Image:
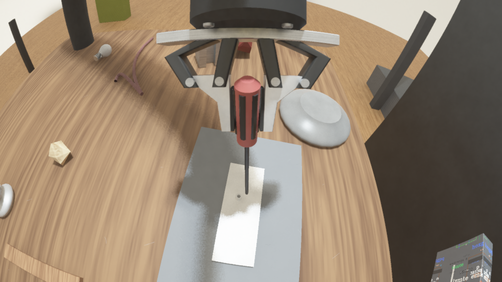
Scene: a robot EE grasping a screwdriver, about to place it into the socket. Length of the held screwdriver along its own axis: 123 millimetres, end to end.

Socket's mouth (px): [238, 196]
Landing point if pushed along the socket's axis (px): [246, 194]
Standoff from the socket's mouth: 1.9 mm
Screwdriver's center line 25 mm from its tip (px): [246, 181]
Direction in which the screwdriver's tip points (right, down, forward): [-0.02, 0.62, 0.79]
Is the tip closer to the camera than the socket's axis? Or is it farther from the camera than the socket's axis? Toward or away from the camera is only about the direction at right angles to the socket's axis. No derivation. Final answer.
Farther
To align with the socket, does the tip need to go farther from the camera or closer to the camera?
Closer
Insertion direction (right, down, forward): [-0.15, 0.60, 0.79]
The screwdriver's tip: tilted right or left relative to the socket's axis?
Right
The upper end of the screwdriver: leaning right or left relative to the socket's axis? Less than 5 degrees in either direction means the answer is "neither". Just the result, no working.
Left
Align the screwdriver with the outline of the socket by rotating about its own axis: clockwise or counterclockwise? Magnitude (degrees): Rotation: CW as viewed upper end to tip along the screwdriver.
Can't tell exactly from this view: somewhere between 54 degrees clockwise and 23 degrees counterclockwise. I'd look again from closer, or from another side.
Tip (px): [246, 193]
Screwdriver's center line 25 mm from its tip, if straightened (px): [250, 181]
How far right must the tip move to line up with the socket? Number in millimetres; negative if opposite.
-6.2
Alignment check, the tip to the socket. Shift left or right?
Left
